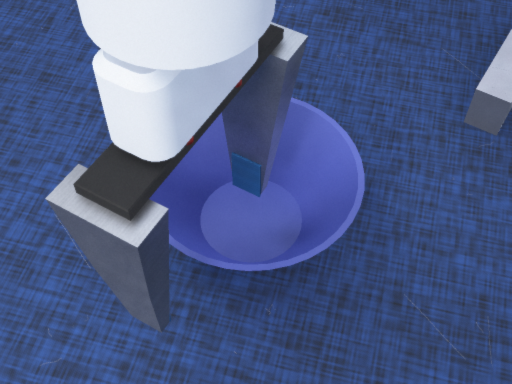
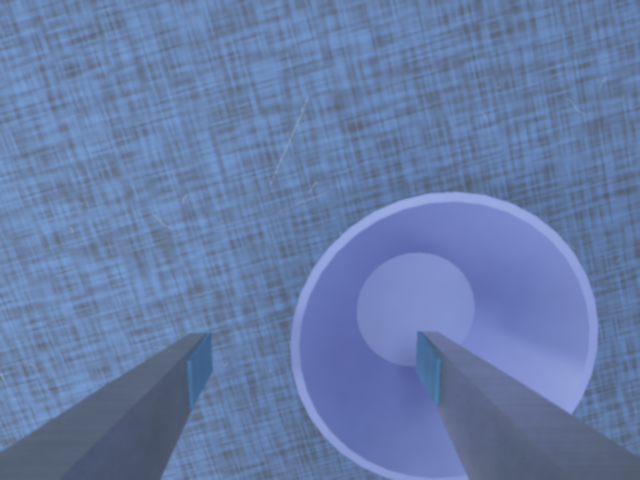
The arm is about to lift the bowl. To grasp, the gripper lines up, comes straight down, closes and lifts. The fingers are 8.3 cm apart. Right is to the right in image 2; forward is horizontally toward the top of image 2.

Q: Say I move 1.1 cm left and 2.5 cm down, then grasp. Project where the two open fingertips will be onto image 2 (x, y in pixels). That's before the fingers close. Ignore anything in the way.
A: (202, 328) and (378, 327)

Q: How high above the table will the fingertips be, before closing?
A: 2.1 cm

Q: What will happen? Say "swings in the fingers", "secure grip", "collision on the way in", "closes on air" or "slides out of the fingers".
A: swings in the fingers
